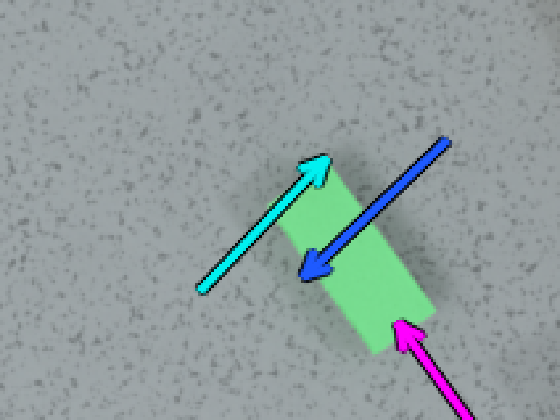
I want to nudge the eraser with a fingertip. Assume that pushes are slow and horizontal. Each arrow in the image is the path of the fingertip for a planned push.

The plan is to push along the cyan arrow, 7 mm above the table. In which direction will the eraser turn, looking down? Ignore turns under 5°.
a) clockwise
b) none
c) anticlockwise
a
